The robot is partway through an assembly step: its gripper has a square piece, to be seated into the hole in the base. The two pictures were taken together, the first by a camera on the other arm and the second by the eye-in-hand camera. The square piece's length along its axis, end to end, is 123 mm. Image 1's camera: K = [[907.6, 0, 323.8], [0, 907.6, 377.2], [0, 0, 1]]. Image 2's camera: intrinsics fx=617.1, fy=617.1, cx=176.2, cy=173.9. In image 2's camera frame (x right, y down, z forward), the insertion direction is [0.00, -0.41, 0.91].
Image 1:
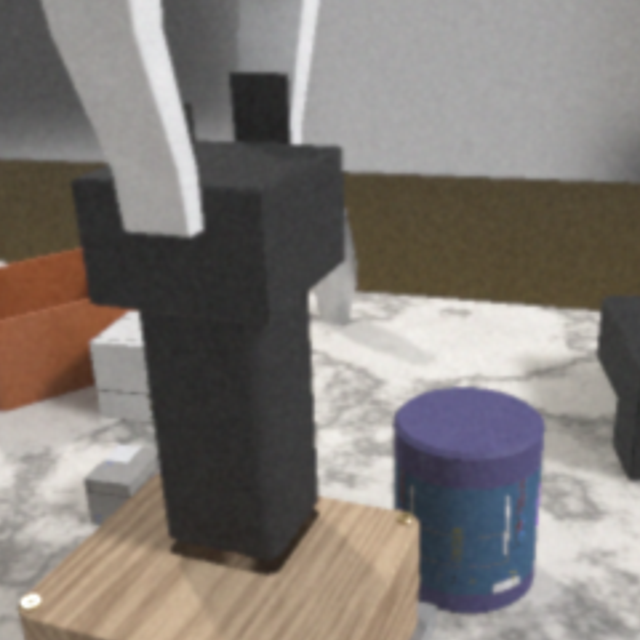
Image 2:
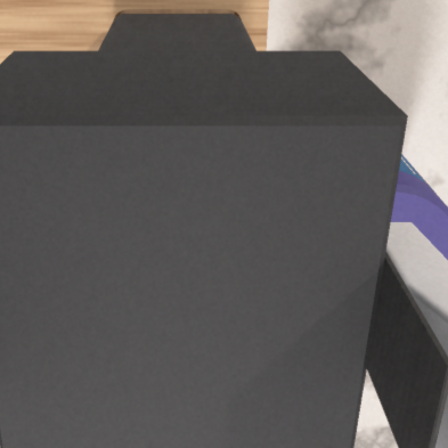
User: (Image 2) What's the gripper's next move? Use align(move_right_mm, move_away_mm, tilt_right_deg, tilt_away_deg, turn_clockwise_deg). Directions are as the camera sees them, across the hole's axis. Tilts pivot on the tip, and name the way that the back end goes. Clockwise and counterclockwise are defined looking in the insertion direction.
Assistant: align(0.0, -0.1, 0, 0, 0)
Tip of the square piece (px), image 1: (245, 515)
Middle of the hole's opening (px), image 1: (246, 530)
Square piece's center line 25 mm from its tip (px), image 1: (239, 453)
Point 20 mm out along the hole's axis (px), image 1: (242, 482)
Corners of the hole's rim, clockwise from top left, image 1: (221, 490), (324, 509), (275, 578), (164, 552)
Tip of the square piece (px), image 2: (177, 78)
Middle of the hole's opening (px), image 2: (177, 73)
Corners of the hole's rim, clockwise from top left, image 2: (112, 9), (242, 9), (237, 132), (117, 132)
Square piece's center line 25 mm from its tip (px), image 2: (177, 101)
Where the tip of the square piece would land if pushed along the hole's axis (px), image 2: (177, 73)
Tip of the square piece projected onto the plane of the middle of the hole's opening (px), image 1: (246, 530)
